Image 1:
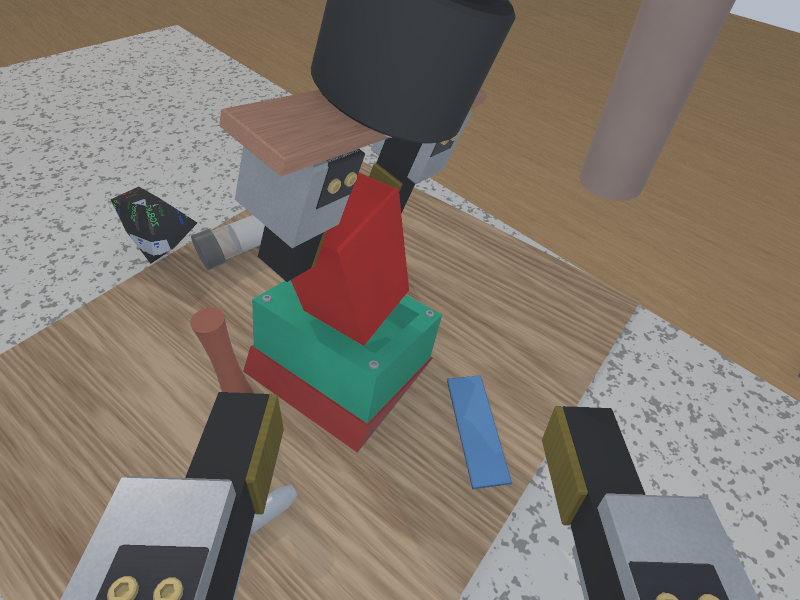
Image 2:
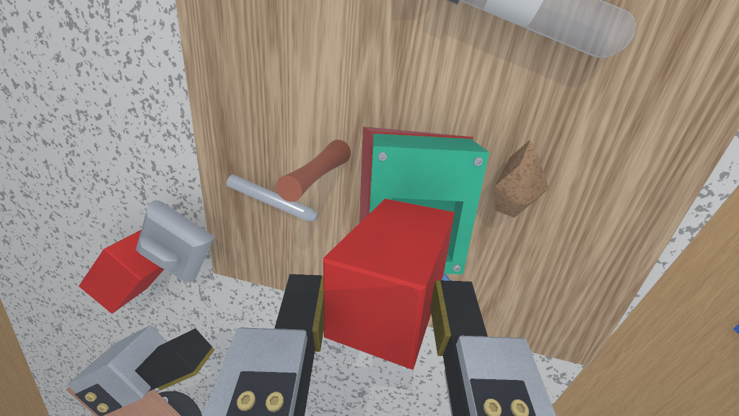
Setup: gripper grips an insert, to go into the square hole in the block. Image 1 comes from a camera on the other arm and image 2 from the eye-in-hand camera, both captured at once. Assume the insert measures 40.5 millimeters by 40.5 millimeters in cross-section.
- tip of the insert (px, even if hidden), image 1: (357, 301)
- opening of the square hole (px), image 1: (366, 314)
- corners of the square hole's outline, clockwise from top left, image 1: (310, 314), (359, 280), (419, 314), (375, 353)
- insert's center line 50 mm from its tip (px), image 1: (340, 239)
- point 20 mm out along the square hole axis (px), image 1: (371, 285)
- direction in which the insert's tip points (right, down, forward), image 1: [0.07, 0.58, 0.81]
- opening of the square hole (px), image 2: (423, 231)
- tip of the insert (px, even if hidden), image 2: (415, 235)
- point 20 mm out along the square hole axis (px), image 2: (428, 248)
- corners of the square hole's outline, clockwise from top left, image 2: (391, 197), (463, 201), (451, 261), (386, 258)
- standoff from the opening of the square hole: 11.5 mm
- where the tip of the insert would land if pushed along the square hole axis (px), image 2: (412, 226)
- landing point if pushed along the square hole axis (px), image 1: (354, 317)
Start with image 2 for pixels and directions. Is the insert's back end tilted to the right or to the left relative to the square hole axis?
left
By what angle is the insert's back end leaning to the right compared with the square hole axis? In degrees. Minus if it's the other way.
-20
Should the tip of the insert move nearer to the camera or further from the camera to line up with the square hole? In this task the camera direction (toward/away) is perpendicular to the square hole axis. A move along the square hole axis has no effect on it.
further
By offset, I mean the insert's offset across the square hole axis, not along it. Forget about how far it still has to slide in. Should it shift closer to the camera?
No
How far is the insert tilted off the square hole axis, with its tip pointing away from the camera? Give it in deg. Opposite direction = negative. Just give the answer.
9
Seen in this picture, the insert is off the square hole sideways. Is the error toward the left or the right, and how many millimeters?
Toward the left, 5.5 mm
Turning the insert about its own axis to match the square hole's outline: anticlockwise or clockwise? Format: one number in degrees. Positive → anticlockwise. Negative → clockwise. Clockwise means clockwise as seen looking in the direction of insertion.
0
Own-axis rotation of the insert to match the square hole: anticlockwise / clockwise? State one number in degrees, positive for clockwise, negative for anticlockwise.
0
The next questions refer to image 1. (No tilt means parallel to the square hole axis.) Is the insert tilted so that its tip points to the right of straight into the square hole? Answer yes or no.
yes
